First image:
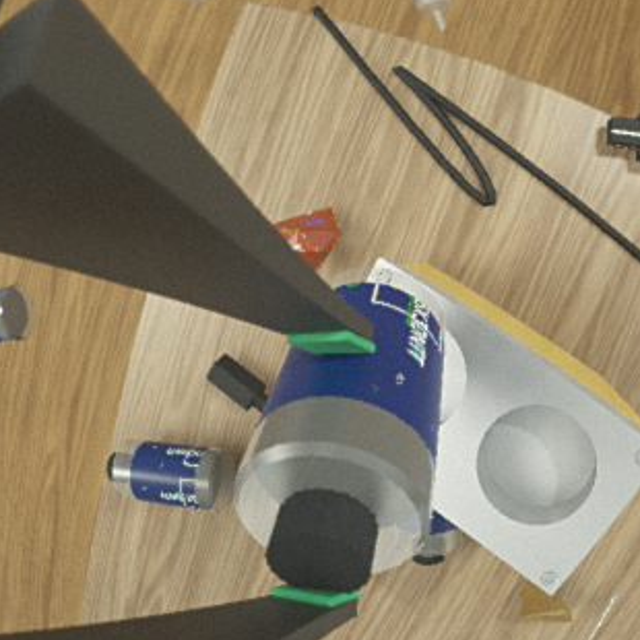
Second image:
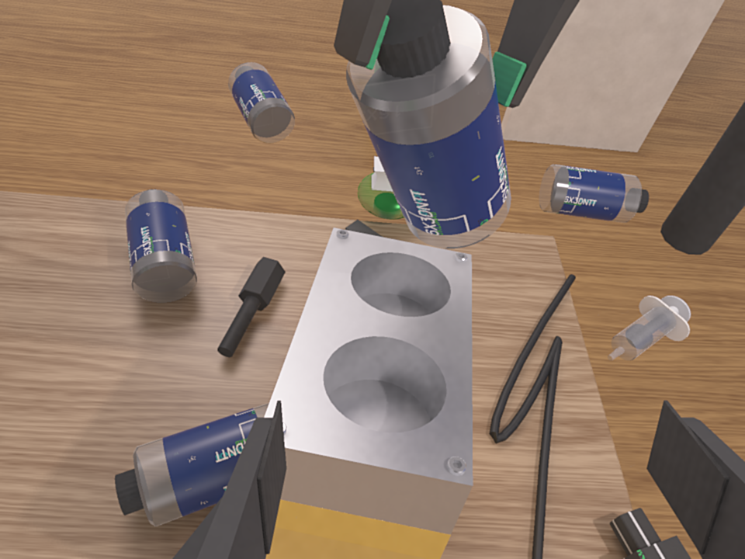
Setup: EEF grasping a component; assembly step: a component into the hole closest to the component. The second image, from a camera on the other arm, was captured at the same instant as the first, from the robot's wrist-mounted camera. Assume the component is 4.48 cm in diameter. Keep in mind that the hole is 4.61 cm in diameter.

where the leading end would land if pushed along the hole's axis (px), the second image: (437, 277)
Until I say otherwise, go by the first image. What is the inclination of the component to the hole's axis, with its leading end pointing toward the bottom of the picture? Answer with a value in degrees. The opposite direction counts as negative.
-33
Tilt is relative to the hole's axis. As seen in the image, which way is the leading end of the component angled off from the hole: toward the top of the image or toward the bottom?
top
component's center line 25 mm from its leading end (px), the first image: (364, 372)
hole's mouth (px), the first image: (407, 375)
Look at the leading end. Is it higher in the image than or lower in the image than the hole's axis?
higher
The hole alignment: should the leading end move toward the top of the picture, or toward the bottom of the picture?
down
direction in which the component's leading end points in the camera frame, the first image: [0.18, -0.66, 0.72]
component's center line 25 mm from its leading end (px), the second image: (446, 168)
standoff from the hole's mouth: 3.92 cm
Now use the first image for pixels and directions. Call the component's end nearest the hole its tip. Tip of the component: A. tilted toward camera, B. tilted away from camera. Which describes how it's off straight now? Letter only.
B
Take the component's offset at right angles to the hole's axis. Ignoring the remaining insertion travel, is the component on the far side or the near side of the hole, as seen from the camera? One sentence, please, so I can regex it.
It is on the near side.
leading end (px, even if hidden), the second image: (457, 205)
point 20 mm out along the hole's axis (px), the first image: (391, 379)
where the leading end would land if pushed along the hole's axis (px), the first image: (410, 326)
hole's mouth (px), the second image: (401, 282)
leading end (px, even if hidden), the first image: (375, 326)
